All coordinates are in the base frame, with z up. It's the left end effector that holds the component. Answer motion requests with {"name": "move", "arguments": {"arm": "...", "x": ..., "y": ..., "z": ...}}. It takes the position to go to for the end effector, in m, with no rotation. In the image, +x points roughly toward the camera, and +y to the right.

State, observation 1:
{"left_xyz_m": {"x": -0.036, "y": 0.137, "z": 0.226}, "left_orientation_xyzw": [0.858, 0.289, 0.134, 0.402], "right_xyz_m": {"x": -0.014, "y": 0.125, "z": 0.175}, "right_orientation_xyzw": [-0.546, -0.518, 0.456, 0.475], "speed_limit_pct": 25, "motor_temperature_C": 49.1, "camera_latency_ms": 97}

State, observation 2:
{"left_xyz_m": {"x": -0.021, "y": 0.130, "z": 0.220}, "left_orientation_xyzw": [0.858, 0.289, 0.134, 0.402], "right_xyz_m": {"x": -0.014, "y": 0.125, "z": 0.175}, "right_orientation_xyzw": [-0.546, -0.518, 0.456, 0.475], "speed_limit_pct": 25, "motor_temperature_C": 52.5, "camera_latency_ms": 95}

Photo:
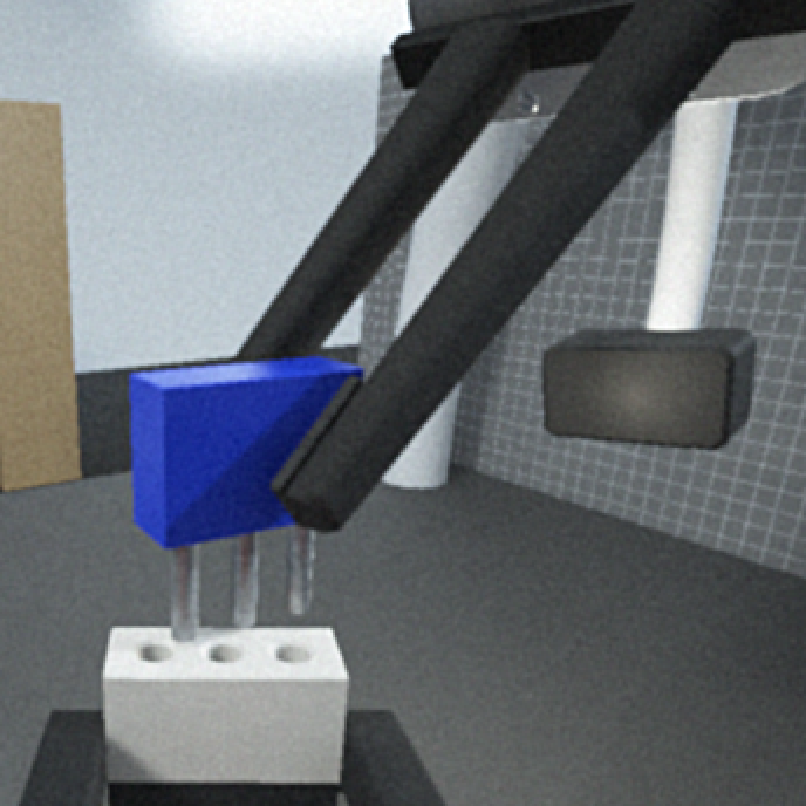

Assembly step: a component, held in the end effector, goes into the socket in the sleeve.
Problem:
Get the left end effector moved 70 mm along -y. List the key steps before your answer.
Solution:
Now at {"x": -0.021, "y": 0.130, "z": 0.220}
Move by {"x": 0.000, "y": -0.070, "z": 0.000}
x: -0.021 + 0.000 = -0.021
y: 0.130 - 0.070 = 0.060
z: 0.220 + 0.000 = 0.220
So: {"name": "move", "arguments": {"arm": "left", "x": -0.021, "y": 0.060, "z": 0.220}}
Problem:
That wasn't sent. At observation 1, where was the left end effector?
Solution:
{"x": -0.036, "y": 0.137, "z": 0.226}
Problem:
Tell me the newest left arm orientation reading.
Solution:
[0.858, 0.289, 0.134, 0.402]
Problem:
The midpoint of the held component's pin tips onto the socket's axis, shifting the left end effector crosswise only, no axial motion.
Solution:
{"name": "move", "arguments": {"arm": "left", "x": -0.013, "y": 0.126, "z": 0.220}}
